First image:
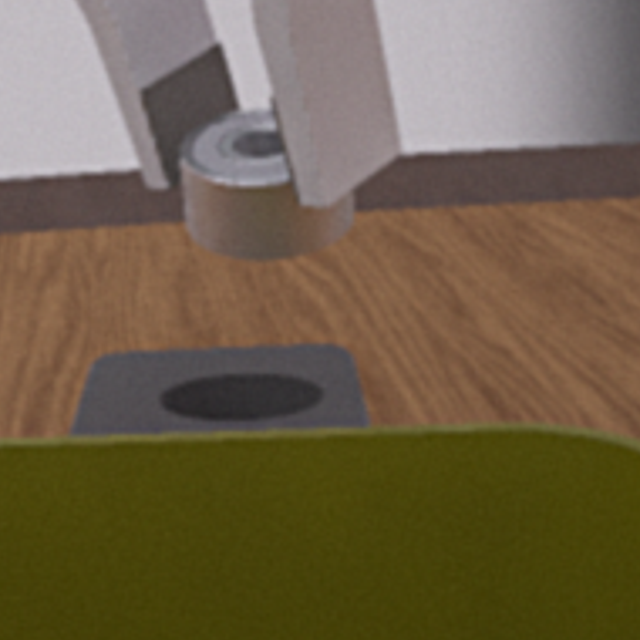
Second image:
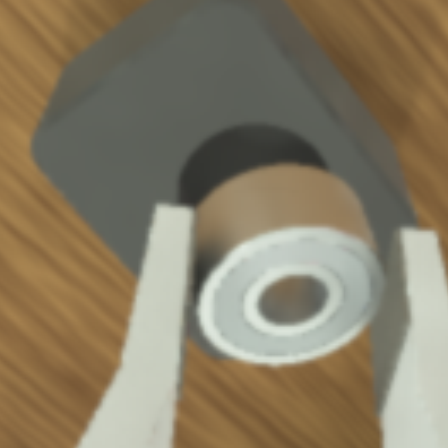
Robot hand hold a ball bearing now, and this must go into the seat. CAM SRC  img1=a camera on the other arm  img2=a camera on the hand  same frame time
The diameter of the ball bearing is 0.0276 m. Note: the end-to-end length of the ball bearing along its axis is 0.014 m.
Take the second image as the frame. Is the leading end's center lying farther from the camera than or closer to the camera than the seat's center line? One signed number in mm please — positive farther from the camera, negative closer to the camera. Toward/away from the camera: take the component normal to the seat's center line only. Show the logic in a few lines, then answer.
The second image: leading end at [275, 236], seat at [255, 197]
The first image: leading end at [270, 218], seat at [241, 396]
Let g be the gap along the axis, d the offset away from the second image's camera, and s the offset to the right in the second image
s ≈ 2.9 mm
In the second image it looks 6.0 mm out along the axis: 0.42 g + 0.91 d - 0.02 s = 6.0
In the first image it looks 28.9 mm out along the axis: 0.96 g - 0.23 d - 0.16 s = 28.9
Solving: g = 29.0 mm, d = -6.7 mm
So: -6.7
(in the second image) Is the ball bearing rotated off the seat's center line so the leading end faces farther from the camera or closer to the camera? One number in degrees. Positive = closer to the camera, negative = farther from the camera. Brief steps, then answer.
If it were straight, the ball bearing would be seen about 27° from end-on
It's seen about 44° from end-on
Its tail end leans 44 - 27 = 17° farther from the camera, so its leading end points closer to the camera
So: 17
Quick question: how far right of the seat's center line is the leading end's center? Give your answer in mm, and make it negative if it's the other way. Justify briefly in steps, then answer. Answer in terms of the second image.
Leading end at [275, 236], seat at [255, 197]
Gap along the axis ≈ 29.0 mm
Pushed straight in, it lands at [270, 161]
Its miss has a component of 16.6 px right
Scale that way ≈ 5.71 px/mm
Offset = 16.6 / 5.71 = 2.9 mm
So: 2.9
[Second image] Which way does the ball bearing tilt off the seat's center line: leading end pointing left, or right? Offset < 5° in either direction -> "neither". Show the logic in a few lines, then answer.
Leading end at [275, 236]
10 mm back along its center line: [287, 282]
If it were straight, that would be at [277, 267]
The difference has a component of 10.1 px right
At about 6.96 px/mm, that's 10.1 / 6.96 = 1.5 mm
Its tail end leans asin(1.5 / 10) = 9° that way, so its leading end points left
So: left
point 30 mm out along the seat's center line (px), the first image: [232, 218]
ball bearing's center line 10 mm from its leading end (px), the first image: [265, 164]
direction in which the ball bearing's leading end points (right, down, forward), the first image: [0.18, 0.82, 0.54]
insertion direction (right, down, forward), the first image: [0.09, 0.96, 0.27]
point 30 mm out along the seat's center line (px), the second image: [258, 279]
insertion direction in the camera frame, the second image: [-0.04, -0.39, 0.92]
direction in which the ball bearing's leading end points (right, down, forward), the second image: [-0.19, -0.61, 0.77]
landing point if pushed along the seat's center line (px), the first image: [277, 388]
